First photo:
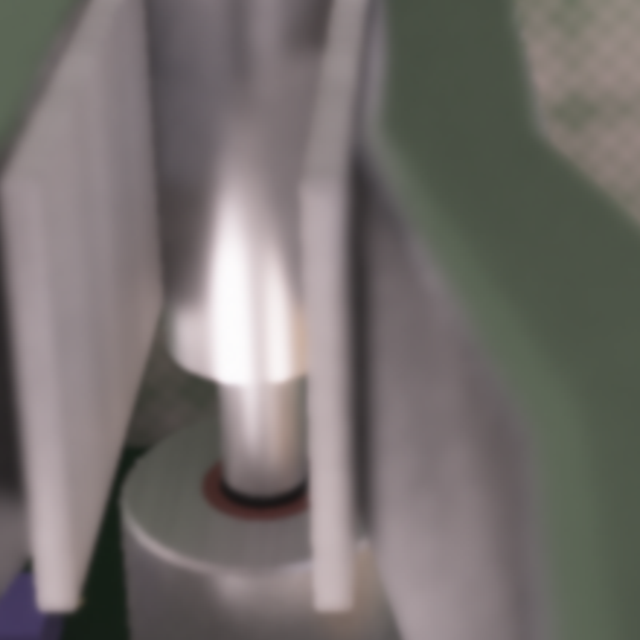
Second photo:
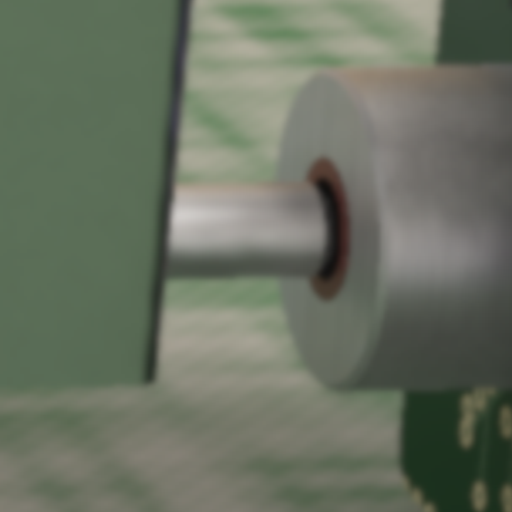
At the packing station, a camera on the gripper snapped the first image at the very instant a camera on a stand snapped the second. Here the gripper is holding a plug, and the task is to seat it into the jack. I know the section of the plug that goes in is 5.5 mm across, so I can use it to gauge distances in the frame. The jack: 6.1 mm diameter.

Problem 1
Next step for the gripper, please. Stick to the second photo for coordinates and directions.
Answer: It's lined up and straight, so slide it straight in.
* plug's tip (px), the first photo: (266, 480)
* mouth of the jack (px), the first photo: (266, 482)
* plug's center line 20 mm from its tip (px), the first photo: (254, 204)
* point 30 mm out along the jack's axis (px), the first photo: (247, 56)
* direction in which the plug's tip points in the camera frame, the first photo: [0.00, 0.93, 0.36]
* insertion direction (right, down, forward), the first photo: [0.00, 0.93, 0.37]
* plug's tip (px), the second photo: (322, 229)
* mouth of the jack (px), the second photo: (325, 229)
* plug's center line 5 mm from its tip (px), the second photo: (237, 230)
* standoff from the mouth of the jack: 0.2 mm
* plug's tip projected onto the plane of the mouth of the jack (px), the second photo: (325, 229)
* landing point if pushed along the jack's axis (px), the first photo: (266, 482)
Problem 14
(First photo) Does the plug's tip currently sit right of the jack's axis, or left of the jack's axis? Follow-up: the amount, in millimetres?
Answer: 0.0 mm
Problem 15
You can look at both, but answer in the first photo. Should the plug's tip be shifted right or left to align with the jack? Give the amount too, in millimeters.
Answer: 0.0 mm
